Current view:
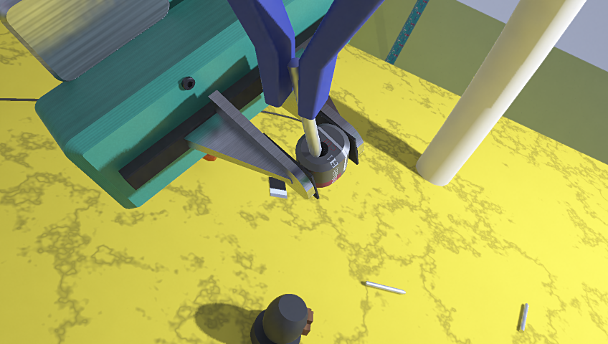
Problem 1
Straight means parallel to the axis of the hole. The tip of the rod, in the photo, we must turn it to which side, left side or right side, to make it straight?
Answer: left
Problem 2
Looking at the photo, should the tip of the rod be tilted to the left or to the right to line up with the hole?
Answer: To the left.
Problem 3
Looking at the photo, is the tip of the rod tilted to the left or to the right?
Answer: To the right.
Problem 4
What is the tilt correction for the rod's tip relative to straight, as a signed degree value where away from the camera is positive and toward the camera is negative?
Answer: +15°
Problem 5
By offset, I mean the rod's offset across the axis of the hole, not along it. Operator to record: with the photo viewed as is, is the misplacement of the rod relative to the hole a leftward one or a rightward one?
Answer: Leftward
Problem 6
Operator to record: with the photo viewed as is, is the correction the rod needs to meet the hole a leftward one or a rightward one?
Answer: Rightward
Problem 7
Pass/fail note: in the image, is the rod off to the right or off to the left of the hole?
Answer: Off to the left
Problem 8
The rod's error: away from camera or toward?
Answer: Toward the camera.
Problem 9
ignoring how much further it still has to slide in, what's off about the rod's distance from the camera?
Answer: it's too close
